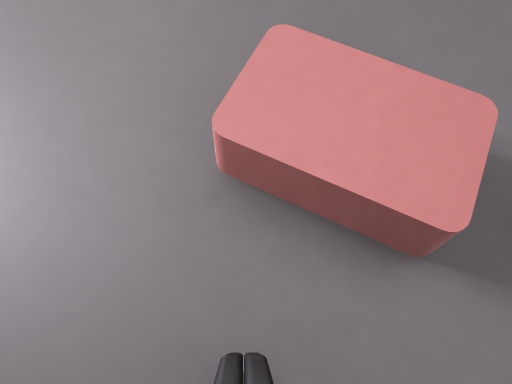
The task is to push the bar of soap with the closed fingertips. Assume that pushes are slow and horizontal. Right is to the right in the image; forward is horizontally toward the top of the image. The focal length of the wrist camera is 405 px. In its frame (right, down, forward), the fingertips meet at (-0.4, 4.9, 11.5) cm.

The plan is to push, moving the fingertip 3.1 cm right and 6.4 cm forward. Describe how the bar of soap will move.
It slides along with almost no turn.
